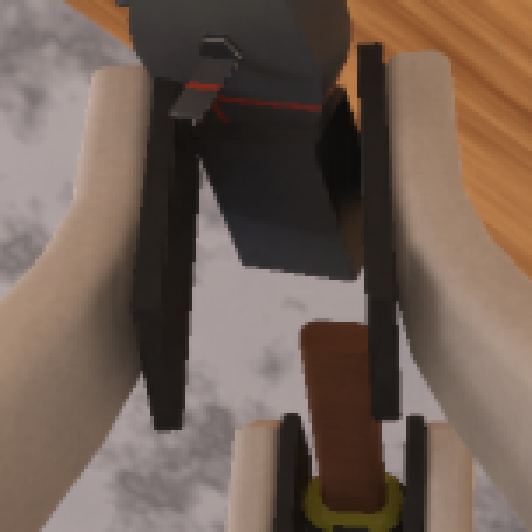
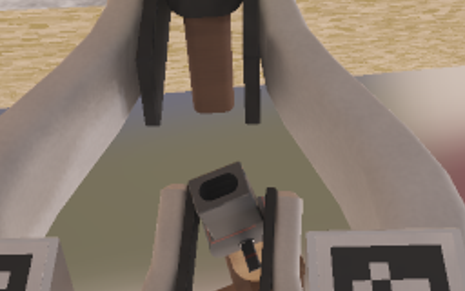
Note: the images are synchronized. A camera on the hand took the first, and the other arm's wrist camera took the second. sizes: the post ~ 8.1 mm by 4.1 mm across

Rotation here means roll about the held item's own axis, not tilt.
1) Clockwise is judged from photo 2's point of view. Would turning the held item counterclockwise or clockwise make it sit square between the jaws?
clockwise
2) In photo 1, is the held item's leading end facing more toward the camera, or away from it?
away
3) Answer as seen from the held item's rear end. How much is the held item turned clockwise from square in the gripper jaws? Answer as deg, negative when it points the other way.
+23
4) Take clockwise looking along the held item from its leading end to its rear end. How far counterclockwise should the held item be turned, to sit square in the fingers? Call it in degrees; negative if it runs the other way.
-23
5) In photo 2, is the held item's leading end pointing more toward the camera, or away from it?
toward
